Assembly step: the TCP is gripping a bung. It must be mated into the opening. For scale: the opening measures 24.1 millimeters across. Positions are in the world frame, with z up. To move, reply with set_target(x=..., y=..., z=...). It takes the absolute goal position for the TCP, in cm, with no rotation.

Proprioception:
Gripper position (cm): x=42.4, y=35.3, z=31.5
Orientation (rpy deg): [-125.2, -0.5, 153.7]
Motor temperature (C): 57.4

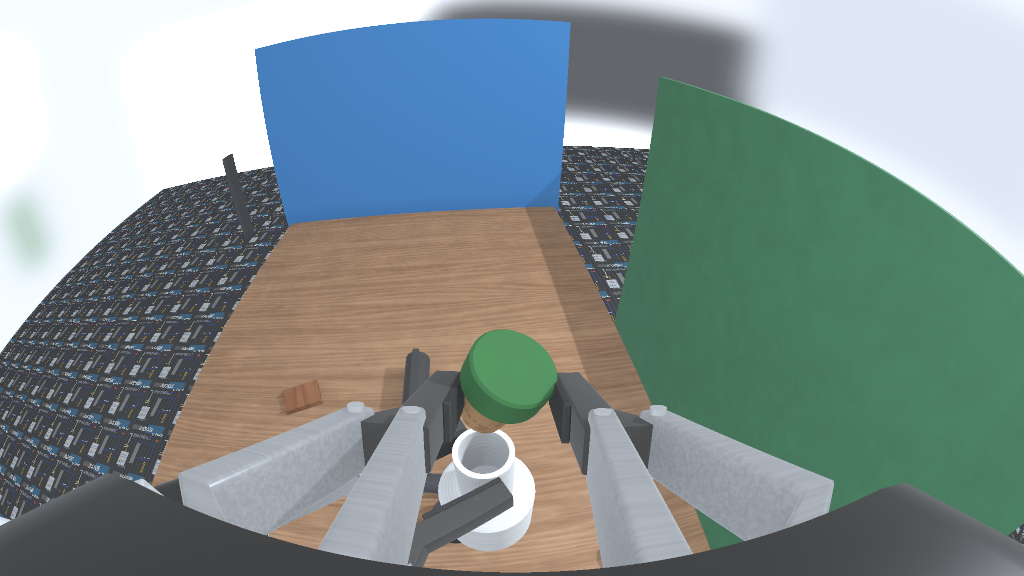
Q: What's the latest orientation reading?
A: [-125.2, -0.5, 153.7]
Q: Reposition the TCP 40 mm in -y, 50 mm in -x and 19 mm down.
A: set_target(x=37.4, y=31.3, z=29.6)
